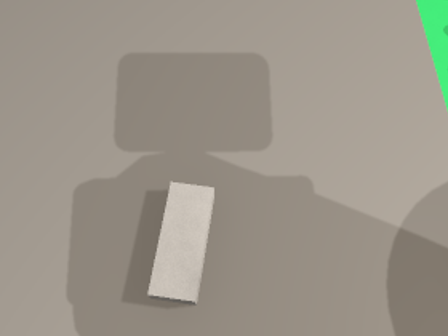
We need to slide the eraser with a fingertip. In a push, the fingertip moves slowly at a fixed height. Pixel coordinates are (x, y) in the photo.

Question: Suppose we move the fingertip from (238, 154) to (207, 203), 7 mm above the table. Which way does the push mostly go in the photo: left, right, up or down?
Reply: down

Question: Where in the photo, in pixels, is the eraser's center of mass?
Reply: (183, 241)

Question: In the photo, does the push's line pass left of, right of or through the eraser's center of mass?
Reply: Through it

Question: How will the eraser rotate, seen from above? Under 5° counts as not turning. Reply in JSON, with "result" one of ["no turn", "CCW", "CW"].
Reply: {"result": "no turn"}
